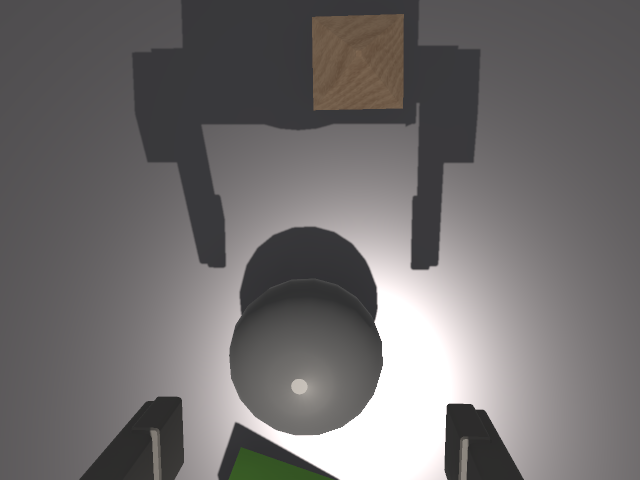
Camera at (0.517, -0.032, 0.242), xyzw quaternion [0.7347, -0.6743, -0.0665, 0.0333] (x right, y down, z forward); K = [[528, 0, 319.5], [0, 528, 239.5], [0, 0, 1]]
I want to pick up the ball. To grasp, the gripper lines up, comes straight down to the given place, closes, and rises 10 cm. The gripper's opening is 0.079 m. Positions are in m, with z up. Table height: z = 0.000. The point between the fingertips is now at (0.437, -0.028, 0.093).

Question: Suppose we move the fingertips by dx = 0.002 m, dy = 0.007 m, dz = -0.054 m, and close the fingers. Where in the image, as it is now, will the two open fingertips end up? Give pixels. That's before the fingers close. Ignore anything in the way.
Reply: (208, 358) and (403, 362)

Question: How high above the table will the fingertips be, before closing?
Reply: 0.038 m

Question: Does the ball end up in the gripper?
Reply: Yes

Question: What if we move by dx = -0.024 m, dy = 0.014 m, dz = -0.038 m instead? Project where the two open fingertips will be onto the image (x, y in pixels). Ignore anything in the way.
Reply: (175, 436) and (381, 442)

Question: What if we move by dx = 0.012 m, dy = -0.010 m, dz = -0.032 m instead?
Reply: (239, 357) and (461, 362)

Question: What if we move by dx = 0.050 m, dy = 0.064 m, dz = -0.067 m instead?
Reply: (87, 224) and (273, 226)
